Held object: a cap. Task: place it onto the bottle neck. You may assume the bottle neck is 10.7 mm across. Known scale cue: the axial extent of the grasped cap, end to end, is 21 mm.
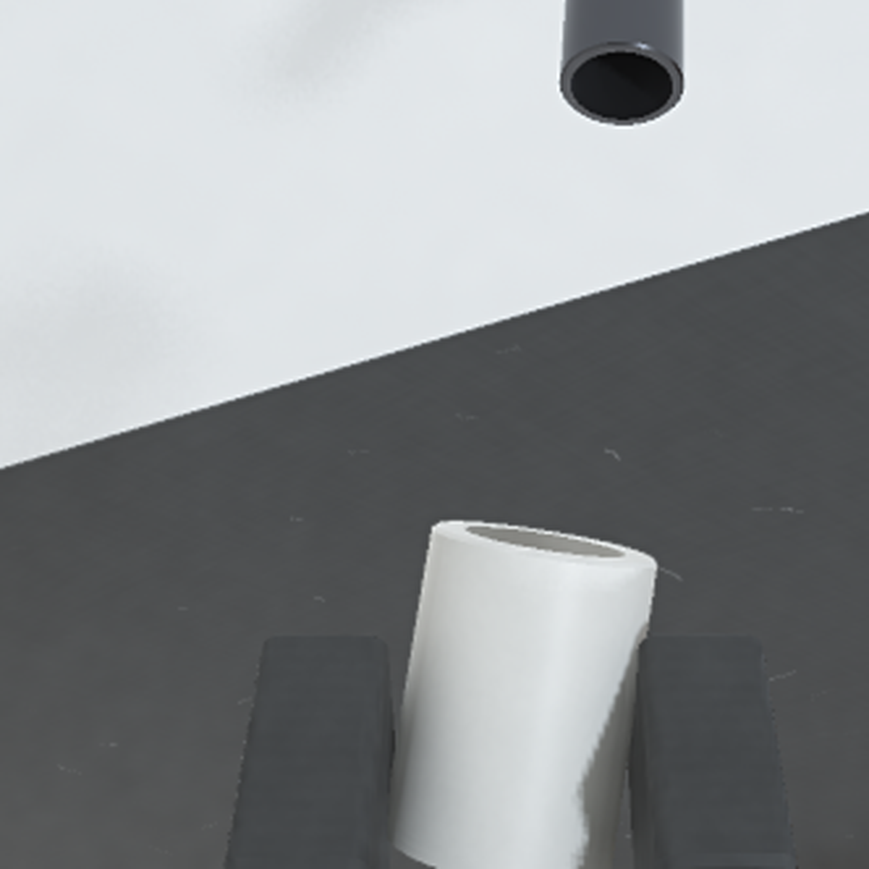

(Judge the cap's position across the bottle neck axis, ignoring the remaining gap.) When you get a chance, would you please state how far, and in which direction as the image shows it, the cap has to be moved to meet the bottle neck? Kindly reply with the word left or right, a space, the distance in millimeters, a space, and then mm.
right 4.3 mm

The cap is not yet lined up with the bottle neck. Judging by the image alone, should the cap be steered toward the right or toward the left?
Toward the right

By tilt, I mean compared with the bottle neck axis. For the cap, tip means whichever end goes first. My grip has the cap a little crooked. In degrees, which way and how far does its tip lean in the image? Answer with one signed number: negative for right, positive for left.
-6°

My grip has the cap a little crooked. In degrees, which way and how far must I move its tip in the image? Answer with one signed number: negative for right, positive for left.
6°

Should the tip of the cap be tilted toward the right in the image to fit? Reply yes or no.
no

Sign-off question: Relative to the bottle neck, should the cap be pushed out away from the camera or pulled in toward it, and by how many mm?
In toward the camera, 3.5 mm

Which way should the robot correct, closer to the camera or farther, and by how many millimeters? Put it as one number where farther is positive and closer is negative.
-3.5 mm

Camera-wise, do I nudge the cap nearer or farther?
nearer

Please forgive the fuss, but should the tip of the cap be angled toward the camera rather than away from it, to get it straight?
No
